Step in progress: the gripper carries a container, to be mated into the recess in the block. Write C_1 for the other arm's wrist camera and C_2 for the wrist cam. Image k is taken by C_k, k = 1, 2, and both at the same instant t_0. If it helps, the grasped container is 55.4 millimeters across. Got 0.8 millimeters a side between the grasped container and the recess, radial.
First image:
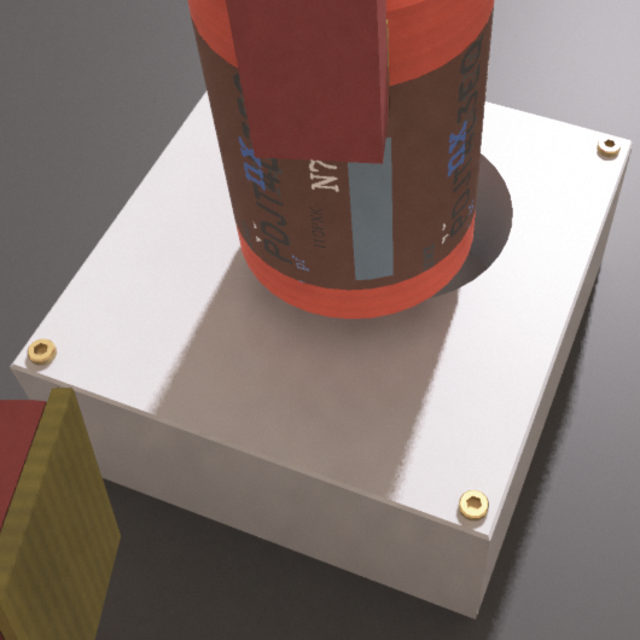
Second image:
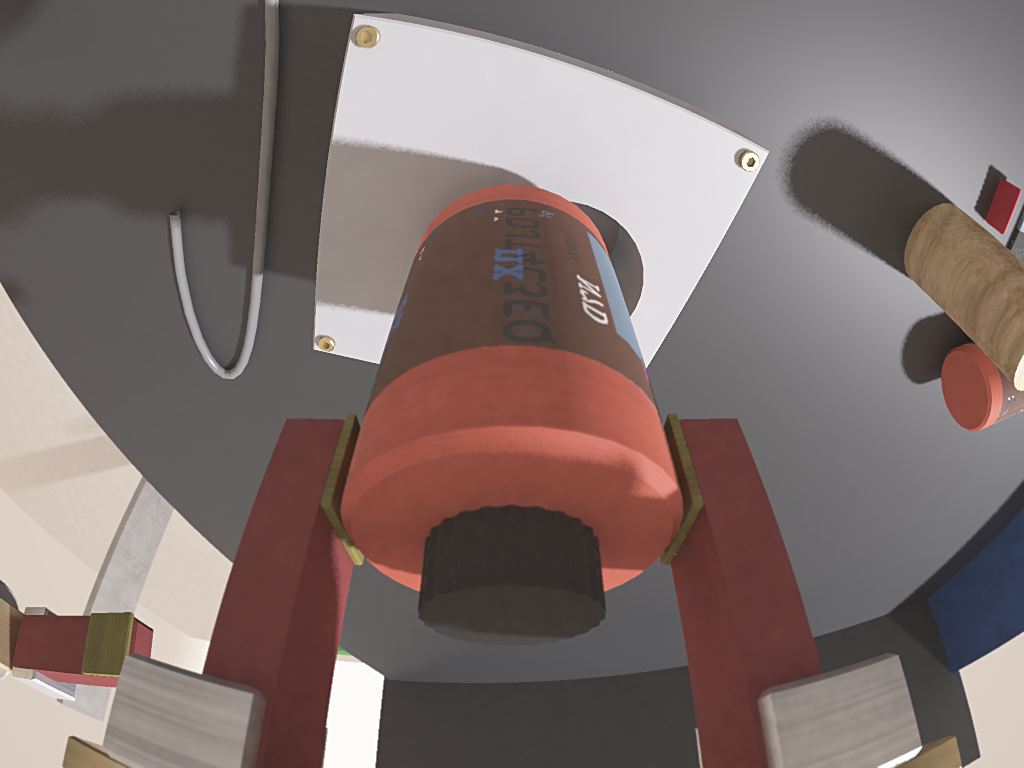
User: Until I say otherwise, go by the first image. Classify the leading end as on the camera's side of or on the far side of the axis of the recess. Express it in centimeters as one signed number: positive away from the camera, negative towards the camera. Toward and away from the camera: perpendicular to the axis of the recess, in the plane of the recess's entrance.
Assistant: -1.20
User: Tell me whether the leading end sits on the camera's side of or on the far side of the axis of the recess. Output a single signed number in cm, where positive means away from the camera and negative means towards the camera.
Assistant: -1.20
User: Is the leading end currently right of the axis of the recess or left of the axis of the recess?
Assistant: Left
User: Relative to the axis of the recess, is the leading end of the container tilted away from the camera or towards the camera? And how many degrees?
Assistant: 0 degrees
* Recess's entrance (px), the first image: [399, 208]
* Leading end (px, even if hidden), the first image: [356, 227]
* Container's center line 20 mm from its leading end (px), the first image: [353, 169]
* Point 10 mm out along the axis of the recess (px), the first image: [399, 181]
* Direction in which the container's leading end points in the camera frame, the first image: [0.00, 0.56, 0.83]
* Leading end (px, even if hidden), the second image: [511, 272]
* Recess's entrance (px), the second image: [554, 285]
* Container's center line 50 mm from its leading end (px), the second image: [511, 394]
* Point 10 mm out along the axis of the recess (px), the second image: [556, 303]
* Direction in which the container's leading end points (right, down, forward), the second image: [0.00, -0.68, 0.73]
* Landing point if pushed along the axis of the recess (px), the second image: [511, 259]
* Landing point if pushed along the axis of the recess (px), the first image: [358, 247]
